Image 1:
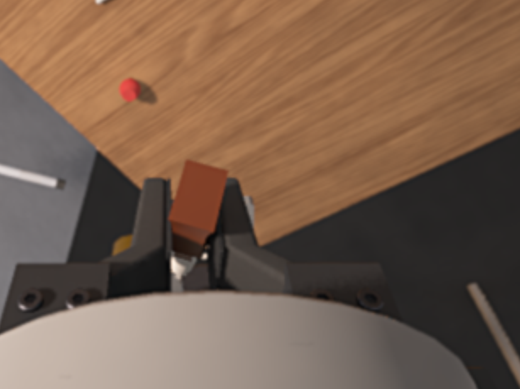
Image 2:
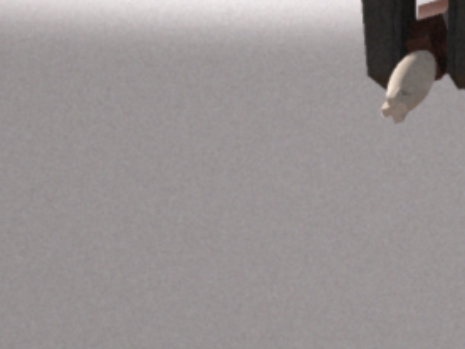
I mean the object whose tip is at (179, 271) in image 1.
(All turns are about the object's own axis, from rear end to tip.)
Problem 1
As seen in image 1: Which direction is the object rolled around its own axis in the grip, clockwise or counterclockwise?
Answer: Clockwise
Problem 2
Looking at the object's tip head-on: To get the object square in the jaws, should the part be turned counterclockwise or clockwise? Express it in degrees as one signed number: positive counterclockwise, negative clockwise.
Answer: -16
